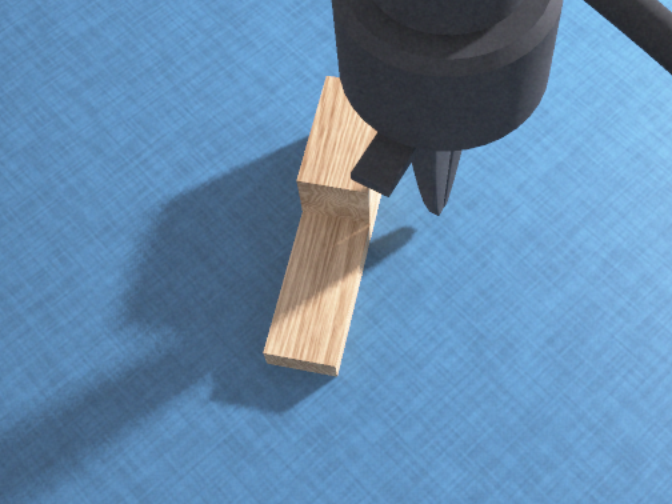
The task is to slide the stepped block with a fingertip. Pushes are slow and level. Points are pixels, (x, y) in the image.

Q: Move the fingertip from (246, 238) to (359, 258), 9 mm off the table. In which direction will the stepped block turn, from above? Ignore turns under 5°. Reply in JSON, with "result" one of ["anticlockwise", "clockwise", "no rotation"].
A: {"result": "anticlockwise"}
